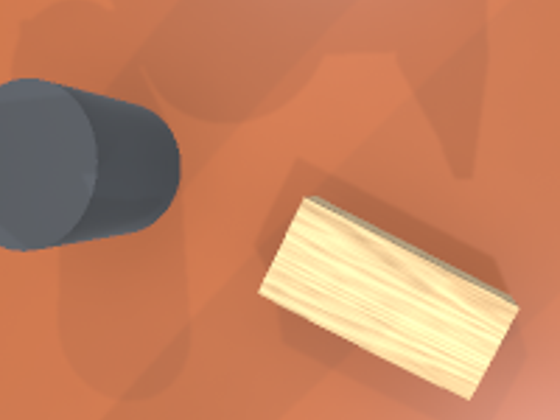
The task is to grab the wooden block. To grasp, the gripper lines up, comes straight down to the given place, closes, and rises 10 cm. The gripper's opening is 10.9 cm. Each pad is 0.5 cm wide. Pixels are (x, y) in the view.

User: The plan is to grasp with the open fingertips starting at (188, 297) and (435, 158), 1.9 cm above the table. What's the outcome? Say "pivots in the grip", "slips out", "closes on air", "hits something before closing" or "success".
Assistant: slips out
